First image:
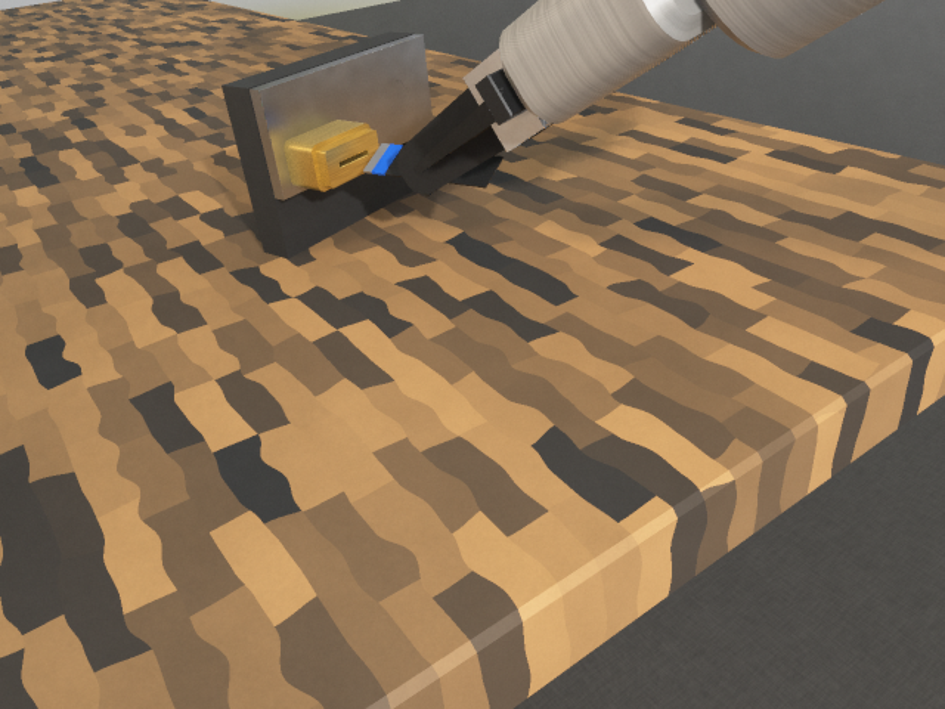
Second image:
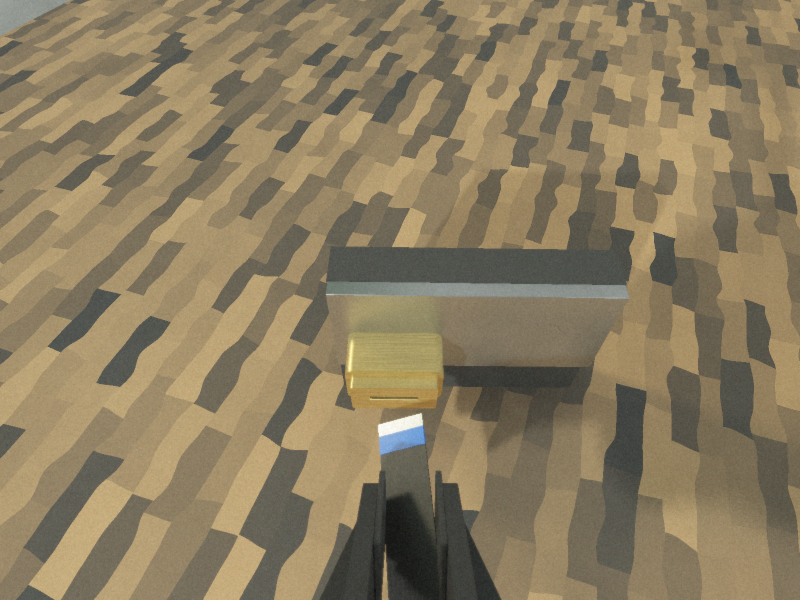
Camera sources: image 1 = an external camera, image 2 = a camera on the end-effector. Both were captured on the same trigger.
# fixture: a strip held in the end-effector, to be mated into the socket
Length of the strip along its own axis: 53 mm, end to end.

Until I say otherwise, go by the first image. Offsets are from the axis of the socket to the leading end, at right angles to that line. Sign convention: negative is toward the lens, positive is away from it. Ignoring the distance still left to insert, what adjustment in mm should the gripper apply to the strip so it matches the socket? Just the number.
-1.7

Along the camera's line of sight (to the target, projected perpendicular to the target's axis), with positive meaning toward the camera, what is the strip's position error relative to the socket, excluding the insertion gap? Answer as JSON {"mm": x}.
{"mm": -1.7}

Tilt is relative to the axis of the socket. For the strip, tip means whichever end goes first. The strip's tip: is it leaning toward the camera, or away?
toward

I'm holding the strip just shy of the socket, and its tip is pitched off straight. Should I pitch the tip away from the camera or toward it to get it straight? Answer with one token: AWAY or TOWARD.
AWAY

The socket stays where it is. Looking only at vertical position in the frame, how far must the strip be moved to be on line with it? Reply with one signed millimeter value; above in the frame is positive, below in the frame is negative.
-1.4 mm

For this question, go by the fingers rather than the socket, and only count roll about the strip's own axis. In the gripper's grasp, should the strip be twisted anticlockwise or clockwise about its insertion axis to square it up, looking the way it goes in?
Clockwise

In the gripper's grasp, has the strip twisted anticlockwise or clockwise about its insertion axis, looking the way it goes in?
Anticlockwise

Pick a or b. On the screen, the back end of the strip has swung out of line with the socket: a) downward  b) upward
b

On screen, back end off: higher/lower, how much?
Higher, 2°

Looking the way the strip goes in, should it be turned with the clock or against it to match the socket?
With it

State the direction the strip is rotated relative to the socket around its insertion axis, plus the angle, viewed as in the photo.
counterclockwise, 24°
